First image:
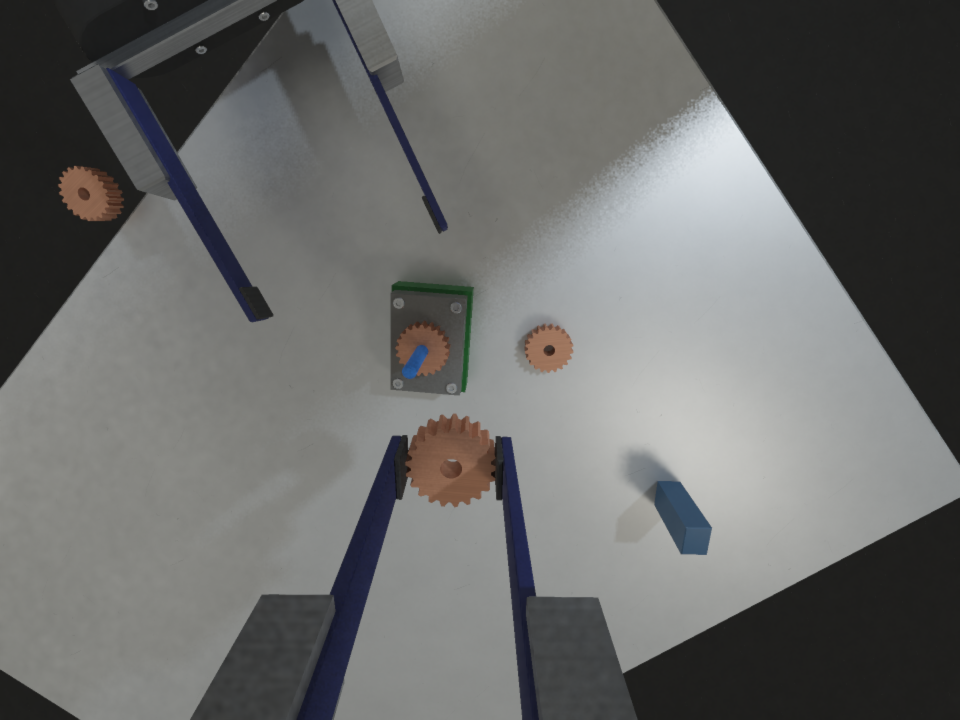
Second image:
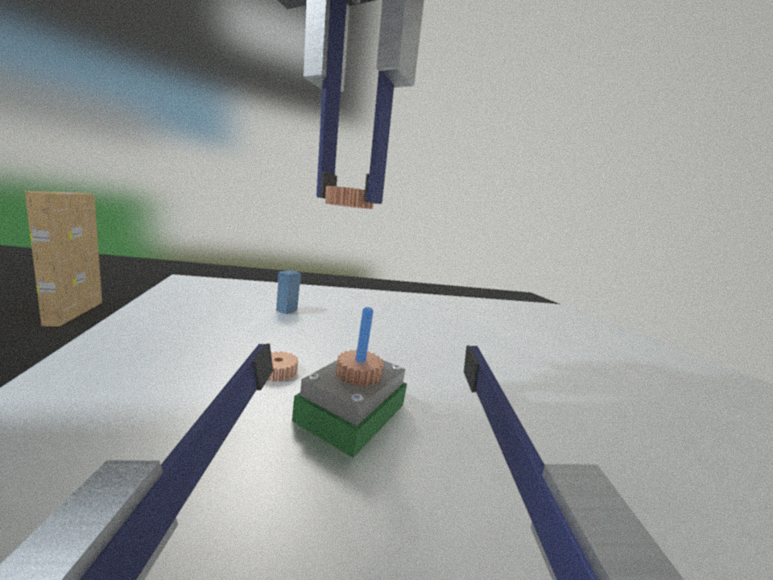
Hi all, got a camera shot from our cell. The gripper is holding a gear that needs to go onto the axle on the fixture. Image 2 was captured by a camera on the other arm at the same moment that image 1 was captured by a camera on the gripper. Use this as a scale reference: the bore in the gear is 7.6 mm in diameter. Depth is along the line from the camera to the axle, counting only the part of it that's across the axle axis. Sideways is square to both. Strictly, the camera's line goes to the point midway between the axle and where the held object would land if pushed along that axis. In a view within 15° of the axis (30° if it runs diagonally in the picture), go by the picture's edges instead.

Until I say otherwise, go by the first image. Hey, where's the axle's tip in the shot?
(408, 372)
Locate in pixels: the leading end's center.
(452, 452)
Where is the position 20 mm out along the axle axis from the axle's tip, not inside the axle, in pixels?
(399, 387)
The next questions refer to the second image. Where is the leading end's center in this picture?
(349, 206)
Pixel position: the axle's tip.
(368, 308)
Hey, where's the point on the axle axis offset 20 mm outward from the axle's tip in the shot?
(372, 278)
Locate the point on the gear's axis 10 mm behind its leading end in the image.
(350, 190)
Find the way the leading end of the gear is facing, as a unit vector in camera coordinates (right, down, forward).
[-0.11, 0.97, 0.22]
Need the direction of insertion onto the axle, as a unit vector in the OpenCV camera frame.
[-0.16, 0.96, 0.24]
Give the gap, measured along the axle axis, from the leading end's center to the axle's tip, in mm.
61.6
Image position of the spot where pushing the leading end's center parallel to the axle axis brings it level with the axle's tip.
(338, 294)
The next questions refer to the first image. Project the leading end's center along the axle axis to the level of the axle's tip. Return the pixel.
(465, 388)
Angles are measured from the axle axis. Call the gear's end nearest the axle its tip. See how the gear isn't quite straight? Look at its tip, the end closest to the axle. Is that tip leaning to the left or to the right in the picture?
Left
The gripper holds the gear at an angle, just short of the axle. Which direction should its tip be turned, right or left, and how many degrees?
Right, 2.9 degrees
